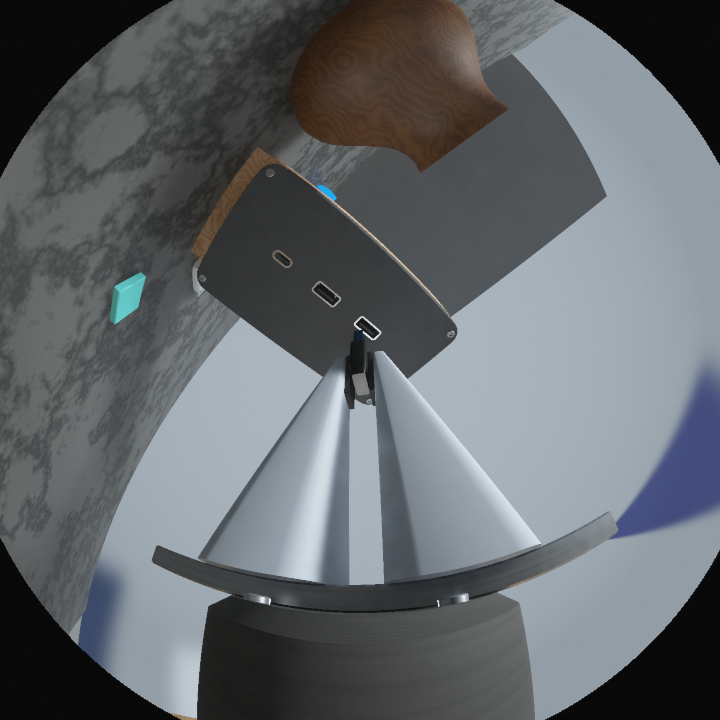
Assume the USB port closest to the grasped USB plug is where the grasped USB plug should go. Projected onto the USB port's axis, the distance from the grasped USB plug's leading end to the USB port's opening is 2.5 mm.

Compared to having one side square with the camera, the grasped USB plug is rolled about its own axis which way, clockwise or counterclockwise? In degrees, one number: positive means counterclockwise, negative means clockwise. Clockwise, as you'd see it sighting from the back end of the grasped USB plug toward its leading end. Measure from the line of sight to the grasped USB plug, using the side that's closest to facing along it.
11
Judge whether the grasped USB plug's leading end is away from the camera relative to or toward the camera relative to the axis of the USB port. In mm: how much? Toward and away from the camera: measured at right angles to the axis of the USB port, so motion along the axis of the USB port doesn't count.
away, 5.4 mm
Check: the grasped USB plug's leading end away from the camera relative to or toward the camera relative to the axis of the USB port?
away
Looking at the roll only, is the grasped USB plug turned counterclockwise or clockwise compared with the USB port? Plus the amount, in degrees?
clockwise, 36 deg
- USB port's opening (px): (367, 328)
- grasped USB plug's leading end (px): (360, 340)
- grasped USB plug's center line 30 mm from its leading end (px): (360, 376)
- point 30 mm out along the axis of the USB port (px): (370, 361)
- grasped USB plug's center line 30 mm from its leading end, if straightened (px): (361, 376)
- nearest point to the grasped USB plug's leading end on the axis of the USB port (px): (367, 330)
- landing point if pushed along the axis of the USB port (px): (360, 338)
